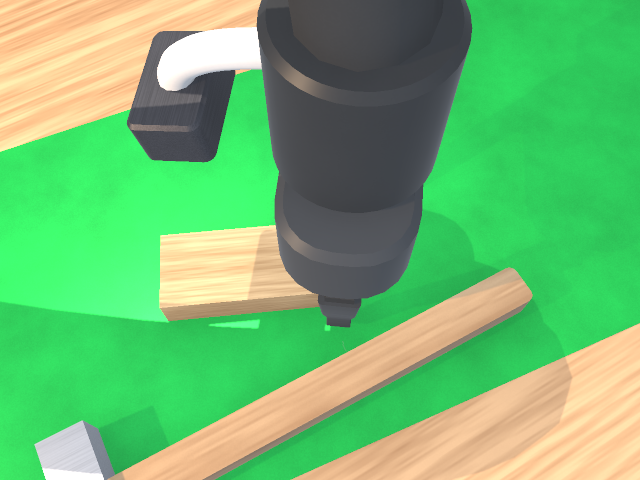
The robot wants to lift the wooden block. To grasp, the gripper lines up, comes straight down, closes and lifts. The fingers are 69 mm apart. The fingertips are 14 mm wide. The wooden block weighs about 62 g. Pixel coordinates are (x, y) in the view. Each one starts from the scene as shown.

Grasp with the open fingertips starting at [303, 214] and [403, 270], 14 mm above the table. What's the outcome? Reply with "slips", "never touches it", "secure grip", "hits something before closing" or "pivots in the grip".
slips

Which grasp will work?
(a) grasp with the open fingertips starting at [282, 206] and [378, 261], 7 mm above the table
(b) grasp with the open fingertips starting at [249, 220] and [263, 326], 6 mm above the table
(b)

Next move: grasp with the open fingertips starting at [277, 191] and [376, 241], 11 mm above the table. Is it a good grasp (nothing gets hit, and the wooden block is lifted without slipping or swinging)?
No

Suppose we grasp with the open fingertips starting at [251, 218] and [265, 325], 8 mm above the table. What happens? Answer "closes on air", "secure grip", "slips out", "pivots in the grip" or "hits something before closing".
secure grip

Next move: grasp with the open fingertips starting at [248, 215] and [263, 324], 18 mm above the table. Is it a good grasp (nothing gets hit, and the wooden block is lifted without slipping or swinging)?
Yes.

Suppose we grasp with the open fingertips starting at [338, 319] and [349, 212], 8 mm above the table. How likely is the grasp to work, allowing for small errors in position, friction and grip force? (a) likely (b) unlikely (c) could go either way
c

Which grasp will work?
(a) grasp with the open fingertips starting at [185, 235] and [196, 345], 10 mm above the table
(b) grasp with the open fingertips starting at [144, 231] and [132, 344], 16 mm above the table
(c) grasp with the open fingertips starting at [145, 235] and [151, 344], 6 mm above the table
(a)

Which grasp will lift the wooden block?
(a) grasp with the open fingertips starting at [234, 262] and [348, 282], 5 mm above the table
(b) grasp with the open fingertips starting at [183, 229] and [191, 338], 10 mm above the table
(b)

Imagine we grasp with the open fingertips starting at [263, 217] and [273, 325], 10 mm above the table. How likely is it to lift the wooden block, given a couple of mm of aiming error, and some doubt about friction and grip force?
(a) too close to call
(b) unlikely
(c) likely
c
